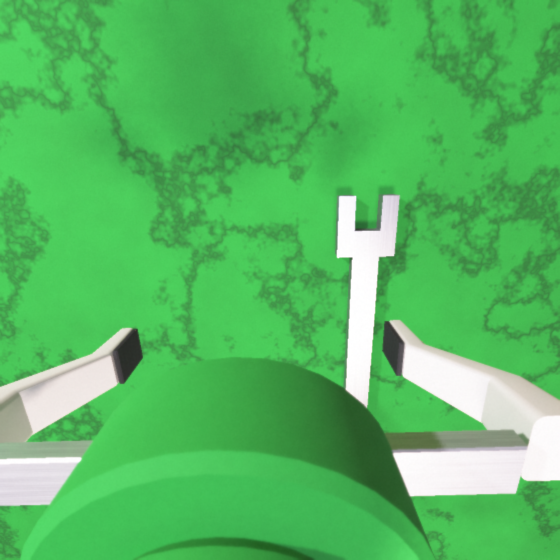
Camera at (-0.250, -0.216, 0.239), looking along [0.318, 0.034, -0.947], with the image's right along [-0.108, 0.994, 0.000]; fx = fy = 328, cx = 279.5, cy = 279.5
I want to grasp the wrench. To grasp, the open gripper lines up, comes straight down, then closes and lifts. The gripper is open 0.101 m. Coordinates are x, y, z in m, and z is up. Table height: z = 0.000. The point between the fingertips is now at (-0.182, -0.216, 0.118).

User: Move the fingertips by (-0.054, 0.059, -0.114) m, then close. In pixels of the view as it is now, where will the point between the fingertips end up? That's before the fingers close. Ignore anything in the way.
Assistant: (361, 199)

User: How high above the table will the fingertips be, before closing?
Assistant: 0.004 m

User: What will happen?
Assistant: It swings in the fingers, since they grip too far from its center of mass.
